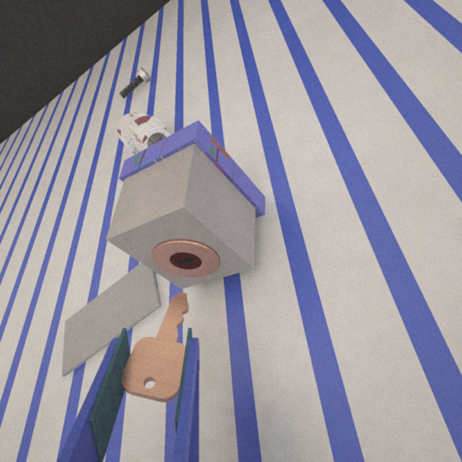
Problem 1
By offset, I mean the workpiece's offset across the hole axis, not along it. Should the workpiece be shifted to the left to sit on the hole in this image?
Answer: Yes

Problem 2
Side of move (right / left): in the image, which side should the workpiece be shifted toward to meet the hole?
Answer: Left

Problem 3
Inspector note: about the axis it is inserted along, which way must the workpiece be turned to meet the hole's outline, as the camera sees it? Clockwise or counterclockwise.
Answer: counterclockwise

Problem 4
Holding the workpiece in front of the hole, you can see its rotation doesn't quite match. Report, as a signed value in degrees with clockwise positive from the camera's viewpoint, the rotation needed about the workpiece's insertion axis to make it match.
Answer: -34 degrees

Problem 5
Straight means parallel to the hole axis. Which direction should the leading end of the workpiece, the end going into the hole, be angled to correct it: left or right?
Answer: left

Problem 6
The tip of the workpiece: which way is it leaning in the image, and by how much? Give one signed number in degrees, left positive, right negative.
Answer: -11°

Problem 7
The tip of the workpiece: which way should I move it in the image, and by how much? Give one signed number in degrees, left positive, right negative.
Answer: 11°

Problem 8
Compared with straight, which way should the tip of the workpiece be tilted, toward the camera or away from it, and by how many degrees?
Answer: Toward the camera, 7°
